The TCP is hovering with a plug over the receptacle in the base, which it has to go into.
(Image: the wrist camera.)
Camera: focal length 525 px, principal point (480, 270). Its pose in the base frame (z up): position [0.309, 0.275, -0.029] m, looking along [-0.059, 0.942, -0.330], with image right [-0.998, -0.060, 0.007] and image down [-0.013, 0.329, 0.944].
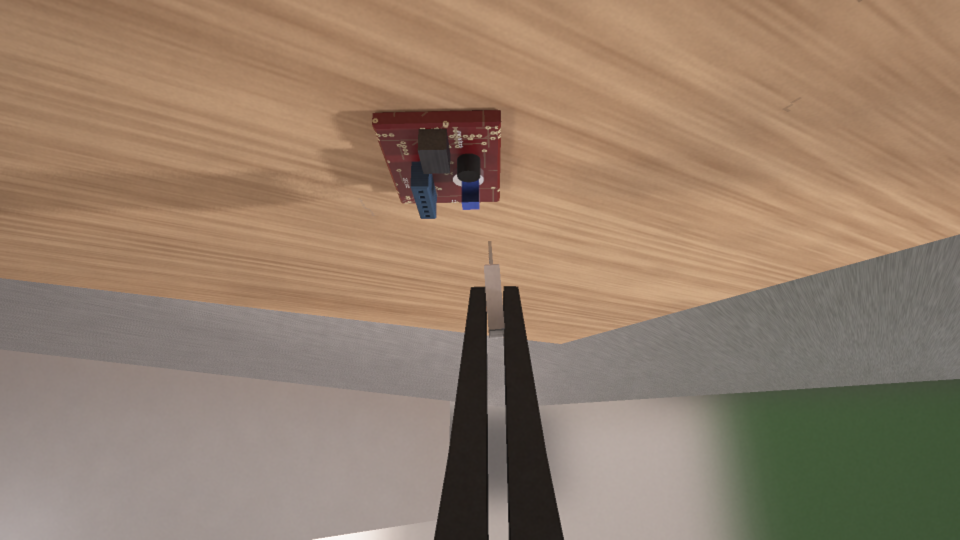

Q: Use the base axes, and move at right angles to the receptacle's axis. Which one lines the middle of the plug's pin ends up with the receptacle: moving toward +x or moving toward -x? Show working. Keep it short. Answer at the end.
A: Move to the right ≈ -15.8 mm, along [-1.00, -0.02, 0.00]
Move away from the viewer ≈ -5.3 mm, along [-0.02, 1.00, 0.00]
x: -15.8 × -1.0 + -5.3 × -0.02 = 15.9 mm
So: +x

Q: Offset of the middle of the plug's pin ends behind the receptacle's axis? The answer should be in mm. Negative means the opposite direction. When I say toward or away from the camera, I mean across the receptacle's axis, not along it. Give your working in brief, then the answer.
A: Tip at (489, 248), receptacle at (424, 204)
Gap along the axis ≈ 8.9 mm
Pushed straight in, it lands at (489, 215)
Its miss has a component of 9.6 px away from the viewer
Scale that way ≈ 1.8 px/mm
Offset = 9.6 / 1.8 = 5.3 mm
So: 5.3

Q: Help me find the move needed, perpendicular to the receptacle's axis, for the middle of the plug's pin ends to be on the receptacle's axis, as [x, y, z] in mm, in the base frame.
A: [15.9, -5.1, 0.0]

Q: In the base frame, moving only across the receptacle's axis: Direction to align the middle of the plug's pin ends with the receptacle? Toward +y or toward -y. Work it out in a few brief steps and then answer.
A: Move to the right ≈ -15.8 mm, along [-1.00, -0.02, 0.00]
Move away from the viewer ≈ -5.3 mm, along [-0.02, 1.00, 0.00]
y: -15.8 × -0.02 + -5.3 × 1.0 = -5.0 mm
So: -y

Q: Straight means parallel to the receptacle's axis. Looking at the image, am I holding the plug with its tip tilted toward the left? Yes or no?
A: Yes

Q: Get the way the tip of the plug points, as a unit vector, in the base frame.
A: [0.07, -0.09, -0.99]

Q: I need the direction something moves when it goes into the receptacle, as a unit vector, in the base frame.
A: [0.00, 0.00, -1.00]

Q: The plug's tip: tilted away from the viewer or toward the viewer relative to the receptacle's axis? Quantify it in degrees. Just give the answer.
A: toward, 5 deg

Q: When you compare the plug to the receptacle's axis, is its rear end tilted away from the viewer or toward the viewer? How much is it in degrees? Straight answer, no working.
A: away, 5 deg

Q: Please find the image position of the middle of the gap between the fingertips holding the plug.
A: (494, 300)

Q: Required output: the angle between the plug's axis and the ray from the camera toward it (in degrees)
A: 74 deg

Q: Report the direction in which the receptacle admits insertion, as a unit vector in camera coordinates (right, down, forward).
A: [-0.01, -0.94, 0.33]

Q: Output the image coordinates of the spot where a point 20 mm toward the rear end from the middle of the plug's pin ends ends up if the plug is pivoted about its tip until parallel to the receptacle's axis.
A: (491, 330)
